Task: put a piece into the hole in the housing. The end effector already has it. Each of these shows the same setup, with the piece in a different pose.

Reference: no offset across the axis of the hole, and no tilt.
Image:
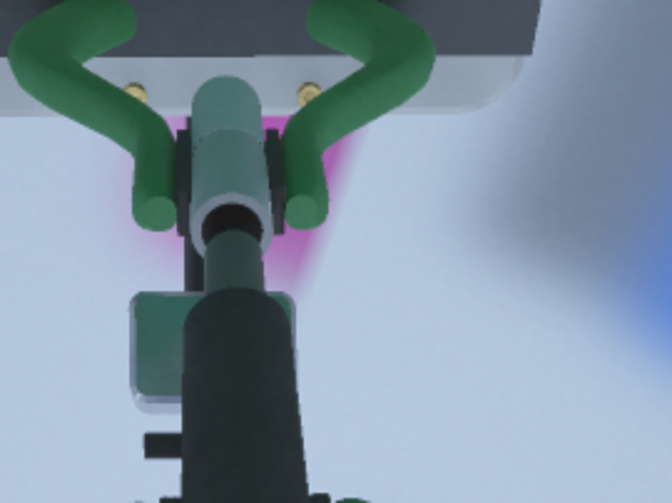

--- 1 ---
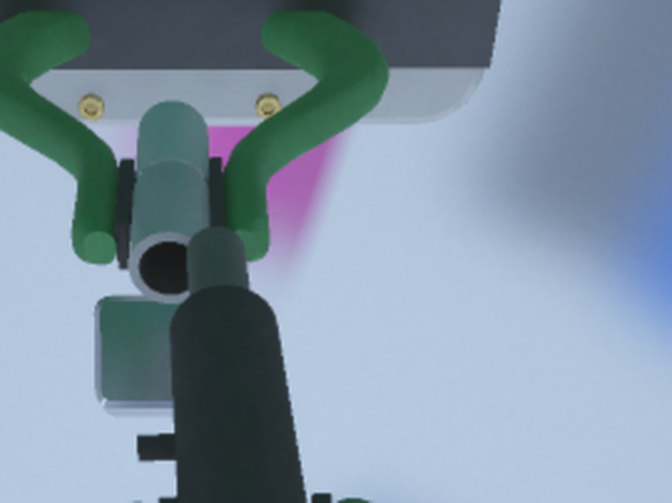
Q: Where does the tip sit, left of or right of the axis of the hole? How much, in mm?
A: right, 6 mm
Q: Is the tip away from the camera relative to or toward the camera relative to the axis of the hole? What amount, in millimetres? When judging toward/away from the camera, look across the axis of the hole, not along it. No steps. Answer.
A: toward, 4 mm

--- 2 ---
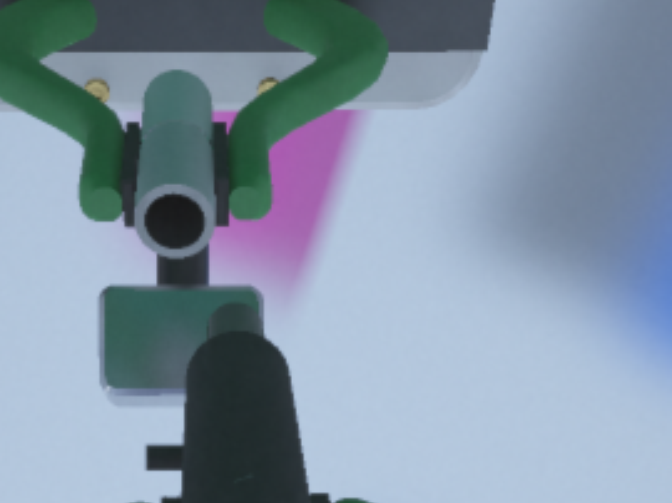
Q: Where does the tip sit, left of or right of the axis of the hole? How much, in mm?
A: right, 8 mm
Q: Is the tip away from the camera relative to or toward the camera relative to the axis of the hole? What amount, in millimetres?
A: away, 10 mm

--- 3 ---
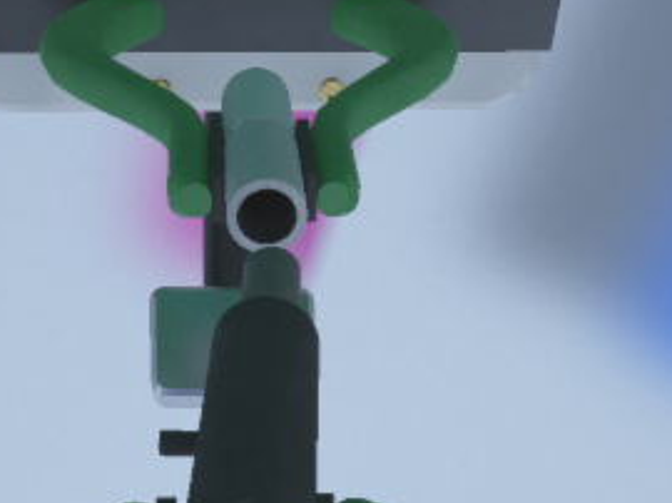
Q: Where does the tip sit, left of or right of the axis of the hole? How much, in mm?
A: 0 mm
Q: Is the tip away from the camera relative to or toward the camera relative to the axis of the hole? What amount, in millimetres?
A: away, 2 mm

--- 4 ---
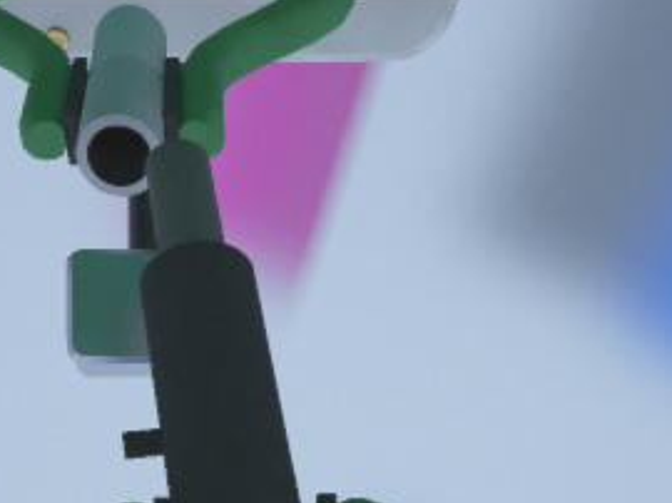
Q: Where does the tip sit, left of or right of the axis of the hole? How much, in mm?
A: right, 7 mm
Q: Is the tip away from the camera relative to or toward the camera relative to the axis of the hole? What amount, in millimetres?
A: toward, 6 mm

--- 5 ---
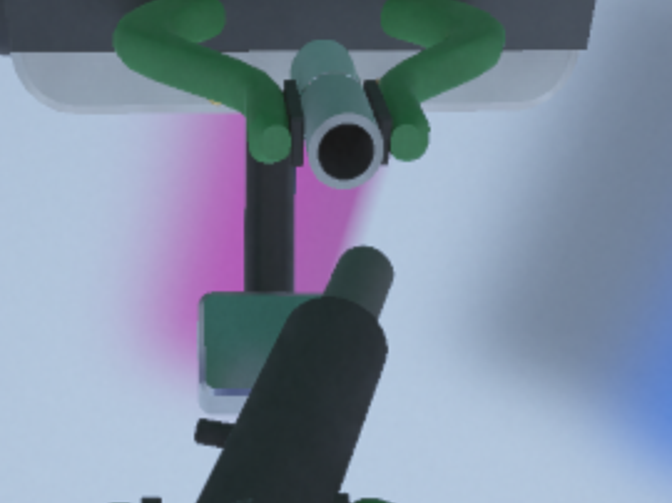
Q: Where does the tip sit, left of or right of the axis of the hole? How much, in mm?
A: left, 2 mm
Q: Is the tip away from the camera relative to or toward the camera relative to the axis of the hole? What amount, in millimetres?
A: away, 5 mm

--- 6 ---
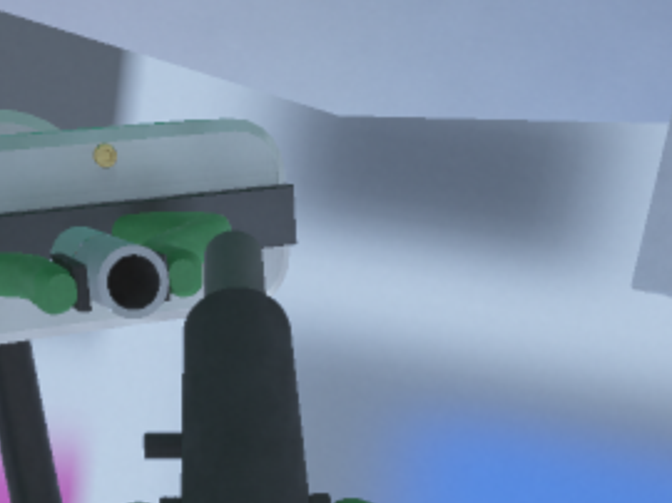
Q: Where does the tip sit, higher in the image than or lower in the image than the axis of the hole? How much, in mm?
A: higher, 8 mm
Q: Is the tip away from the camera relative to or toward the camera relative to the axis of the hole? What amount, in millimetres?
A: away, 3 mm

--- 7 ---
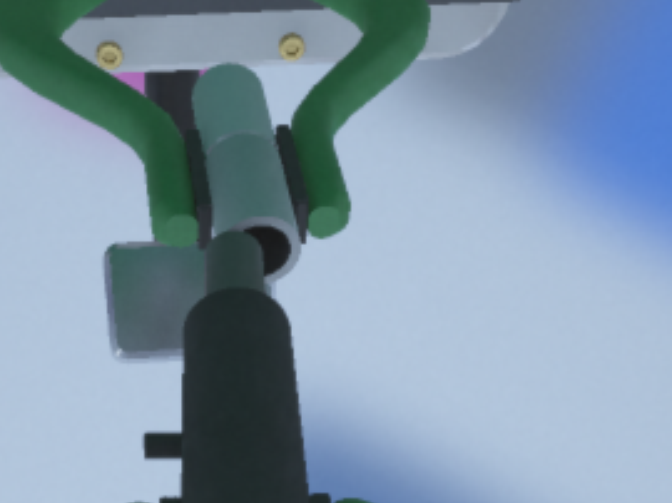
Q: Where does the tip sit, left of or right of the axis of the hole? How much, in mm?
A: left, 3 mm
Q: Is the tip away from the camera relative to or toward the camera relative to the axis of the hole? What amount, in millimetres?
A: toward, 2 mm
